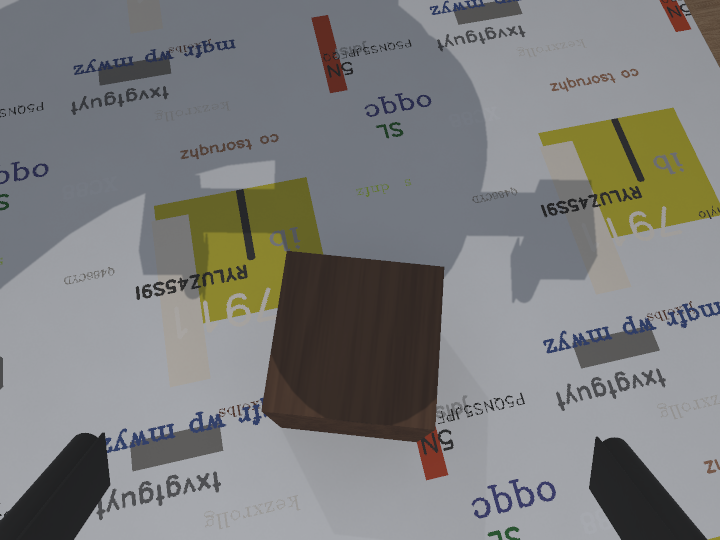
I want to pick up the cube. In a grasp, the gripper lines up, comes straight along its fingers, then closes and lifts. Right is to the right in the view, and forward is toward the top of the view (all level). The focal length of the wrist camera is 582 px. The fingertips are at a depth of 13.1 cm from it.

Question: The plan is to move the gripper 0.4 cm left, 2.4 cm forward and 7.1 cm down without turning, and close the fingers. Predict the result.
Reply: It's held firmly, and lifts cleanly.
